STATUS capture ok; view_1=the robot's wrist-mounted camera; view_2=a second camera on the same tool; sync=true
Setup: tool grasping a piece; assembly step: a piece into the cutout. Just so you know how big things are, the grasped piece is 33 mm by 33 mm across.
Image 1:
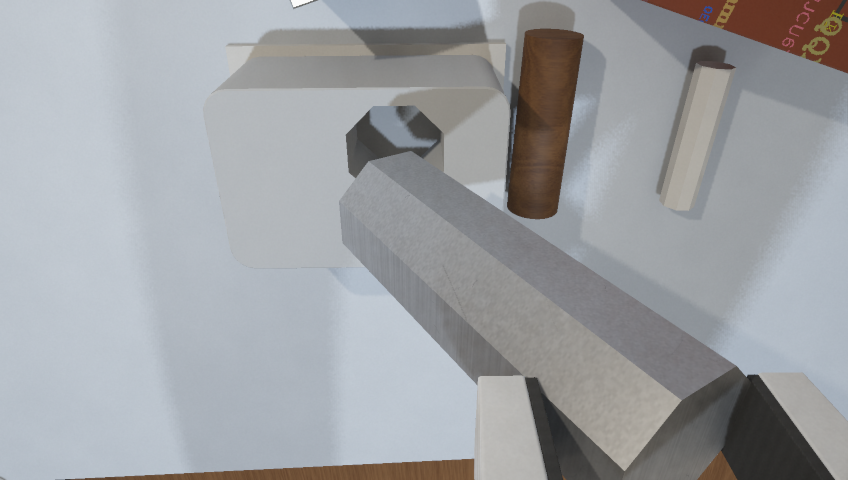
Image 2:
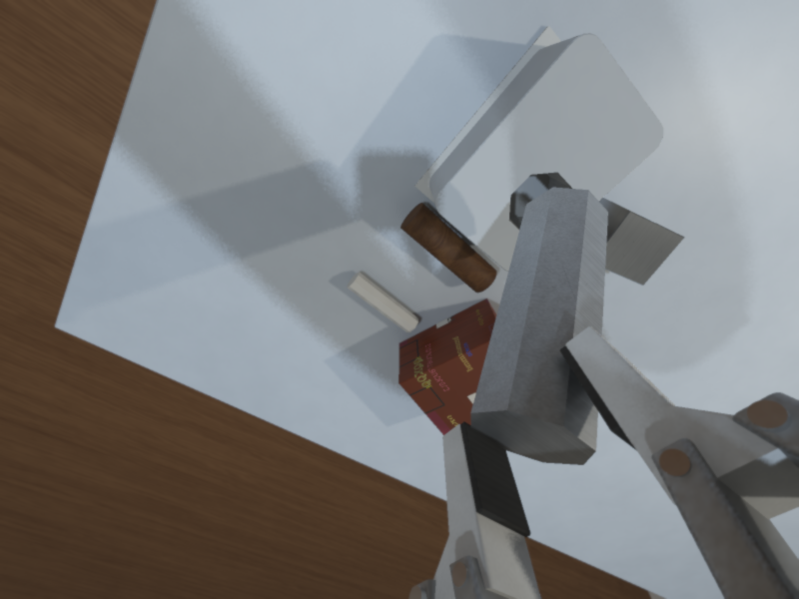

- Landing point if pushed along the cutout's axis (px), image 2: (536, 200)
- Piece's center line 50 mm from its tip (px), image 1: (496, 295)
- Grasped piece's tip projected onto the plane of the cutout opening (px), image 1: (395, 163)
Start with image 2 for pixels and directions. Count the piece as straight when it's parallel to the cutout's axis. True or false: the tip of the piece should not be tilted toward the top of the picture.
True
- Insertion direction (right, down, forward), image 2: [-0.01, -0.50, 0.87]
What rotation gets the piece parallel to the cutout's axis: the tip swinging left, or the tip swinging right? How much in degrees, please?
Left, 21 deg
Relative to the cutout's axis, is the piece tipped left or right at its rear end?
Left
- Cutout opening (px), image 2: (540, 205)
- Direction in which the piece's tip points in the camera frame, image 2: [0.36, -0.75, 0.55]
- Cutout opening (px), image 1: (395, 153)
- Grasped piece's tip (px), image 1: (391, 207)
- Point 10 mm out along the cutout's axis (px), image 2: (547, 210)
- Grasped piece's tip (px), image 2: (562, 220)
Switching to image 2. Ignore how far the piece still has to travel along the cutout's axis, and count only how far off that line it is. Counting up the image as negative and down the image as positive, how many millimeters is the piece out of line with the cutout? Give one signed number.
-2 mm
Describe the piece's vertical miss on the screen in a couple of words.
Too far up
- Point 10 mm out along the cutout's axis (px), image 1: (394, 164)
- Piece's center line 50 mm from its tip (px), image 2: (548, 304)
